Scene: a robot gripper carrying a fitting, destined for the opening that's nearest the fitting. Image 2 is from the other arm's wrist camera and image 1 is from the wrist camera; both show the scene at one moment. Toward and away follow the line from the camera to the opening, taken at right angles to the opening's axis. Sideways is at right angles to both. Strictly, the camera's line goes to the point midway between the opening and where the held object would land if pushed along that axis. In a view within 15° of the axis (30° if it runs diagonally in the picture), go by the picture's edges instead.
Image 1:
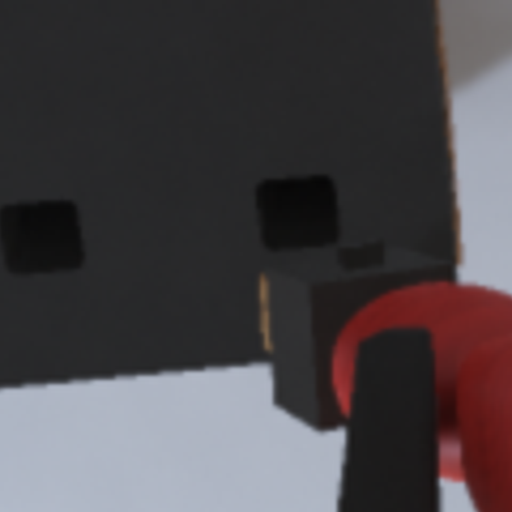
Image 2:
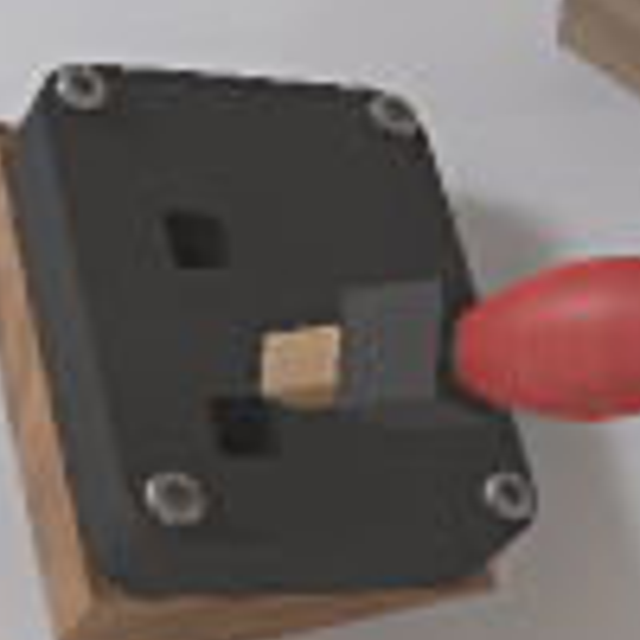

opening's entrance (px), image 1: (298, 213)
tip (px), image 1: (297, 306)
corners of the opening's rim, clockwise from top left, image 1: (253, 181), (334, 173), (342, 244), (262, 252)
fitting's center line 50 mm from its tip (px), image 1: (492, 393)
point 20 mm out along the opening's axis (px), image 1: (289, 333)
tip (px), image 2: (281, 371)
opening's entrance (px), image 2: (245, 426)
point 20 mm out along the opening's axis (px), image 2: (316, 341)
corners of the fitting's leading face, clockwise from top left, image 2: (264, 332), (303, 348), (298, 409), (258, 394)
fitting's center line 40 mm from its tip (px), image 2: (578, 341)
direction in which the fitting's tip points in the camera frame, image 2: [-0.81, -0.02, 0.58]
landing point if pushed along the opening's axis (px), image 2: (234, 428)
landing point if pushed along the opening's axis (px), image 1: (302, 226)
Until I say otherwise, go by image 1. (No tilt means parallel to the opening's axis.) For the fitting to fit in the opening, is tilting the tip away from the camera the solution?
No
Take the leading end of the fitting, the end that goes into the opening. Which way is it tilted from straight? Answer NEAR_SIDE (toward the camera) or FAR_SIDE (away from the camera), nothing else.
FAR_SIDE
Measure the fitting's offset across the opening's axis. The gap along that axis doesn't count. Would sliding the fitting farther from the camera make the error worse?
Yes
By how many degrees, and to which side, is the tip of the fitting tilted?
17.7° to the left
